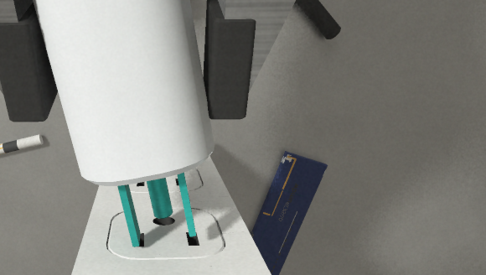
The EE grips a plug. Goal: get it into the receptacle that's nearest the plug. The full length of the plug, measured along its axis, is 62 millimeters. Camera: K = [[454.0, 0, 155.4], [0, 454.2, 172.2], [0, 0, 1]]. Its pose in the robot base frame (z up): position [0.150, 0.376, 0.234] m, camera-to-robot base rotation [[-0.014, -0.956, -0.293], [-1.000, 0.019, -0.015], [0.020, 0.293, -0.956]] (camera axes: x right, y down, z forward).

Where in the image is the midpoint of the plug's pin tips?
[164, 225]
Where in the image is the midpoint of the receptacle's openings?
[164, 230]
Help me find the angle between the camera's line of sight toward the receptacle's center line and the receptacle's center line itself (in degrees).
66
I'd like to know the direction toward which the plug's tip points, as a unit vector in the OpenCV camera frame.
[0.20, 0.92, 0.32]
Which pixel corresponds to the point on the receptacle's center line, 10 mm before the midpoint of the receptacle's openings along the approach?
[164, 191]
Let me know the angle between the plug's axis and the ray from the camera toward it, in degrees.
64
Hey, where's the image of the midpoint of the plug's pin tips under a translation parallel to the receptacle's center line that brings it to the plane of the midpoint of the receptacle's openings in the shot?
[164, 236]
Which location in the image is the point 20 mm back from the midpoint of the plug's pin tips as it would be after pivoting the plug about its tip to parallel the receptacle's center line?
[163, 143]
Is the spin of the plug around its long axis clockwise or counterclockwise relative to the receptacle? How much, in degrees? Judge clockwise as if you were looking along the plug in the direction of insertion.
2° clockwise
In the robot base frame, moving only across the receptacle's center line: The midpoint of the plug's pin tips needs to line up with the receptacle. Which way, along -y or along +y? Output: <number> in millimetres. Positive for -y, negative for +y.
0.3
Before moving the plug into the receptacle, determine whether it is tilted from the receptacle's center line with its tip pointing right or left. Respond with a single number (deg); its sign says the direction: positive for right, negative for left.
11
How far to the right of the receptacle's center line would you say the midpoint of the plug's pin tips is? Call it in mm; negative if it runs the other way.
-0.1
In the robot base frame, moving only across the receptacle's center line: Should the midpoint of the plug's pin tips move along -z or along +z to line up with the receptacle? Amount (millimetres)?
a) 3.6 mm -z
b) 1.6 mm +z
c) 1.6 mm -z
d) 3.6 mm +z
a
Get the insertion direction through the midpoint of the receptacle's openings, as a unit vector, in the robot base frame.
[-1.00, 0.00, 0.00]
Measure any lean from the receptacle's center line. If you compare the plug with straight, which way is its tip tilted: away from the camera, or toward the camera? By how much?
Away from the camera, 2 degrees
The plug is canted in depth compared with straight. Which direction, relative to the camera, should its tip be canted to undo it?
Toward the camera
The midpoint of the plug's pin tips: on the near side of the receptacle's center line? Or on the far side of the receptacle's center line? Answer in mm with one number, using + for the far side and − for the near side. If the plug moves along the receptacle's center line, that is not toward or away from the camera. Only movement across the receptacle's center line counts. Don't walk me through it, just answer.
-3.6
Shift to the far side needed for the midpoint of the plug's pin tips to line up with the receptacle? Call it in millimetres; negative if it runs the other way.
3.6
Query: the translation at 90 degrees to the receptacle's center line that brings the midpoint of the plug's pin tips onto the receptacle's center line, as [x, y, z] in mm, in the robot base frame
[0.0, -0.3, -3.6]
